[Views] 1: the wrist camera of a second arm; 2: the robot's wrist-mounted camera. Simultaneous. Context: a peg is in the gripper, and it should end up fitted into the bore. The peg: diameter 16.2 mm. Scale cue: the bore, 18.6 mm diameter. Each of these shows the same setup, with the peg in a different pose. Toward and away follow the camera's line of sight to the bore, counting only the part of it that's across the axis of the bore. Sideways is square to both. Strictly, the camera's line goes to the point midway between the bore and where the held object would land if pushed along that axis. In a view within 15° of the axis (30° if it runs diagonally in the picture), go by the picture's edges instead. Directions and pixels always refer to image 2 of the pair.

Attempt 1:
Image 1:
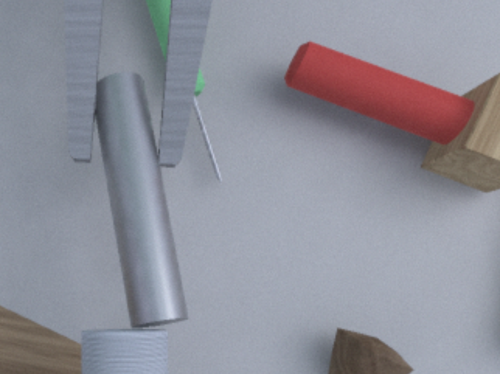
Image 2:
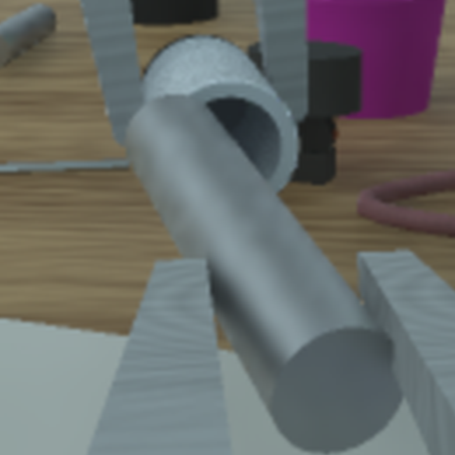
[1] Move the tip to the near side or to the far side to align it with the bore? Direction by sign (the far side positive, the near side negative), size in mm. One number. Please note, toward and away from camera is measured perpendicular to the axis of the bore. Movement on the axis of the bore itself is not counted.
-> 6.6
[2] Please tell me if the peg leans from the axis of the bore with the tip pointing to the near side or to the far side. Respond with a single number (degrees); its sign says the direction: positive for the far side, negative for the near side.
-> -9
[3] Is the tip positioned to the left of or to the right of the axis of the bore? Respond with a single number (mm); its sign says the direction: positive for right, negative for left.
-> -8.2
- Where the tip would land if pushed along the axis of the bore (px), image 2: x=170, y=135
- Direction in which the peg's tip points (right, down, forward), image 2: [-0.24, -0.28, 0.93]

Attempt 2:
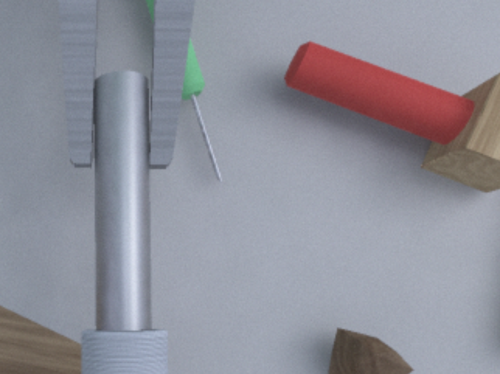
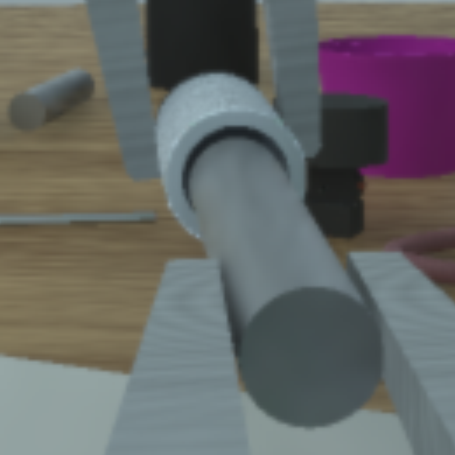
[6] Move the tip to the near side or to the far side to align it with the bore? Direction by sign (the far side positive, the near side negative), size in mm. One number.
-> -0.9
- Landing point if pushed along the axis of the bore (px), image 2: x=236, y=183
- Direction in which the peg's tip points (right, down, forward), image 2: [-0.04, -0.11, 0.99]

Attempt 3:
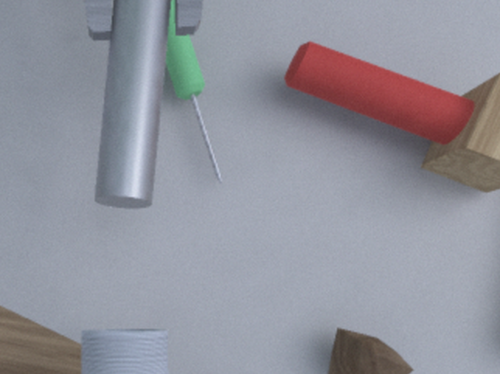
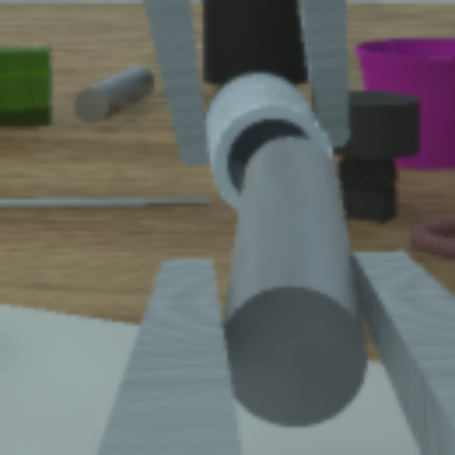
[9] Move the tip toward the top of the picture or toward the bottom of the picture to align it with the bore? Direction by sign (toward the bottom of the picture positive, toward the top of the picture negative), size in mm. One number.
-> 5.7
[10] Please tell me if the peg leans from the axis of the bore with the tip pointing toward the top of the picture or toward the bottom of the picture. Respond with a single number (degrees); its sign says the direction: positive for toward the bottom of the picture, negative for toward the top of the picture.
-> 0
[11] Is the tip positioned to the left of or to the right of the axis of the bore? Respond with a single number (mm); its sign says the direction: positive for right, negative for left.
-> -0.5
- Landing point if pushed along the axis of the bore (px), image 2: x=270, y=136
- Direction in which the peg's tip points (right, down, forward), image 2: [0.12, -0.11, 0.99]
